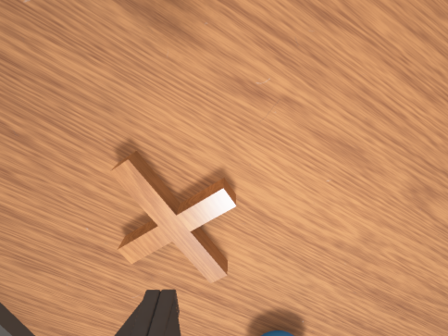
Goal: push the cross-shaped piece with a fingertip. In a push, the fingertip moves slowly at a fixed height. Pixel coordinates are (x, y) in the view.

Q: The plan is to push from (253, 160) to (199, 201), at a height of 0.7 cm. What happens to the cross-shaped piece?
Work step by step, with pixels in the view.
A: In the view, it goes mostly left.
The center of mass is at (176, 222).
The push's line passes through the center of mass.
Pushing left, through the center of mass, slides it with almost no turn.
Answer: It slides along with almost no turn.
